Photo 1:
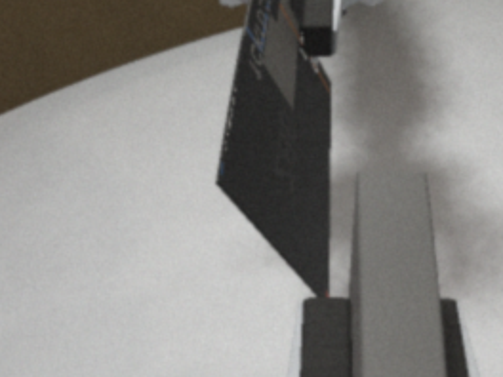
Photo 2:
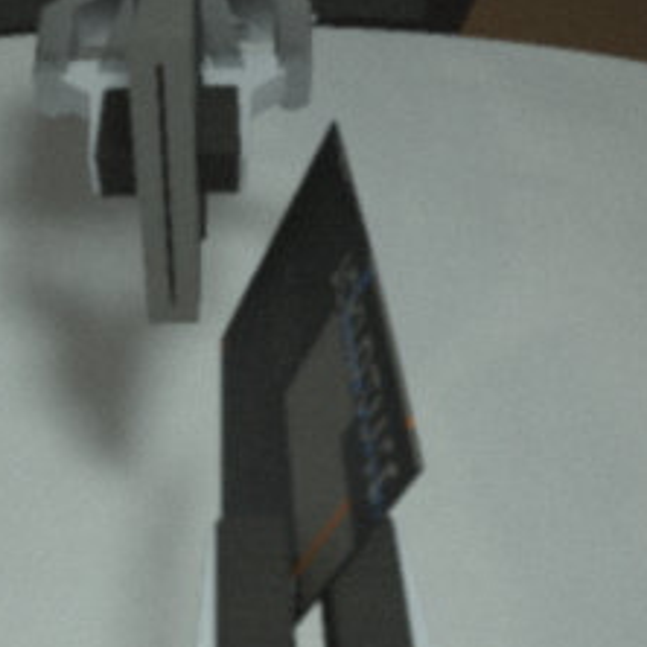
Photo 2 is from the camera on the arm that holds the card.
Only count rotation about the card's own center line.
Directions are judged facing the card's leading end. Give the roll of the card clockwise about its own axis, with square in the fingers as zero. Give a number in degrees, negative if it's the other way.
-22

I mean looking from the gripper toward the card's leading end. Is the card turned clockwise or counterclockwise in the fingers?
Clockwise
